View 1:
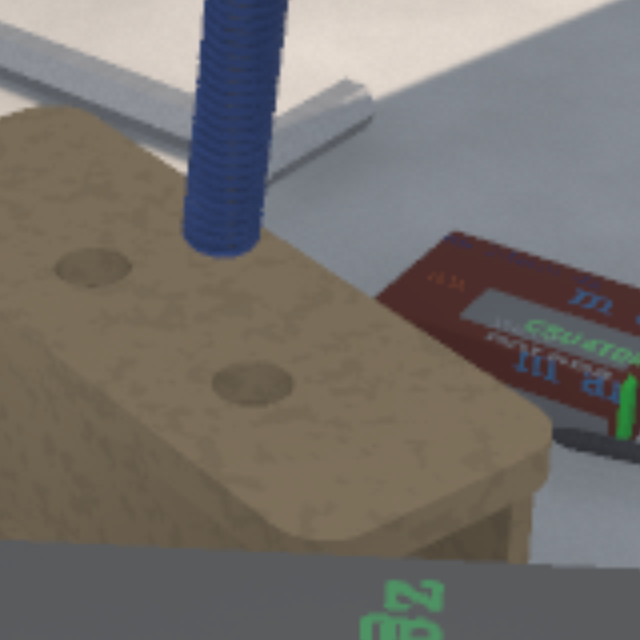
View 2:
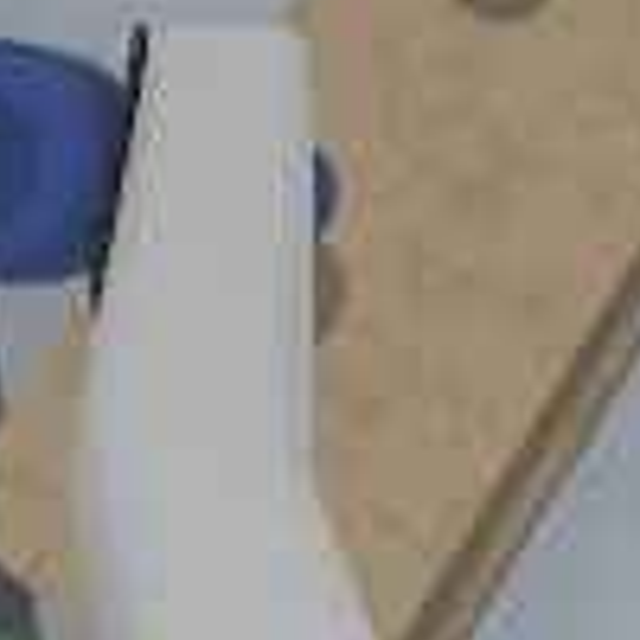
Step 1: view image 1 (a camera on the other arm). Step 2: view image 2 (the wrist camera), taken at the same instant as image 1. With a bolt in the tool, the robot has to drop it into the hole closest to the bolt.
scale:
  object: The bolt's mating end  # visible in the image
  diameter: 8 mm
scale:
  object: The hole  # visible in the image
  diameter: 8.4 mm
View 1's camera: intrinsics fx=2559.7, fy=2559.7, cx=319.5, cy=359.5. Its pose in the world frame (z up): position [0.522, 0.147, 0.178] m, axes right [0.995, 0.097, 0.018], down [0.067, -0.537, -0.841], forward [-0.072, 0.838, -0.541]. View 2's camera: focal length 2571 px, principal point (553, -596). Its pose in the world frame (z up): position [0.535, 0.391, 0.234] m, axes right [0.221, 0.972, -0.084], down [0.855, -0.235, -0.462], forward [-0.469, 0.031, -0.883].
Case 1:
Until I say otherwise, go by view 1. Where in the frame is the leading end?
(220, 234)
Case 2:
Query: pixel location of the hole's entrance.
(253, 383)
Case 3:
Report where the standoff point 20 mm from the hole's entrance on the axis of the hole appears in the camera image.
(253, 211)
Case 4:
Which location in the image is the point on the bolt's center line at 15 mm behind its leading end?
(233, 114)
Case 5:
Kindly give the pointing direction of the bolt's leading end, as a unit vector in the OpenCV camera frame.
[-0.11, 0.73, 0.68]
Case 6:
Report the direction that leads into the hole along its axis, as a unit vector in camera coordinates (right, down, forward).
[-0.02, 0.84, 0.54]
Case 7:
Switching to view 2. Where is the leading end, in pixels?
(286, 195)
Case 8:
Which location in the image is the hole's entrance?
(291, 293)
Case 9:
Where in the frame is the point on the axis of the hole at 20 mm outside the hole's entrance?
(239, 247)
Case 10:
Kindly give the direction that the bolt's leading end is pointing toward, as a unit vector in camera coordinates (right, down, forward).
[0.22, 0.32, 0.92]
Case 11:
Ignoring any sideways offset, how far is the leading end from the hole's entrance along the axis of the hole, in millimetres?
15 mm
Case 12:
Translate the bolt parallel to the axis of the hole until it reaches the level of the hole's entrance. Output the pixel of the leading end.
(322, 234)
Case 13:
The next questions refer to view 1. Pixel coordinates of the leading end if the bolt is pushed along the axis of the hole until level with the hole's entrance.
(221, 365)
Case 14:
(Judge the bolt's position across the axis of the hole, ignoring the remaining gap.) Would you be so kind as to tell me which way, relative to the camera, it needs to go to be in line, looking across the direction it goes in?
Toward the camera
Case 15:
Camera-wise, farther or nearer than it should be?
Farther
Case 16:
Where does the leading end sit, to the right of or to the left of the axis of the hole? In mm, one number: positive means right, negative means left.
-3
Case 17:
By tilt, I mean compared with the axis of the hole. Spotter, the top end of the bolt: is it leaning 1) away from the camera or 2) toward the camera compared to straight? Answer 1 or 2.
2
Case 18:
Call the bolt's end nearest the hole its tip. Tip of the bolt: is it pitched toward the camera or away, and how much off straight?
Away, 10°
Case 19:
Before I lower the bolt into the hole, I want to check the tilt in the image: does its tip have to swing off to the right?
Yes
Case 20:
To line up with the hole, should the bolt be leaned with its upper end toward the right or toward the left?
Its upper end should be leaned toward the left.
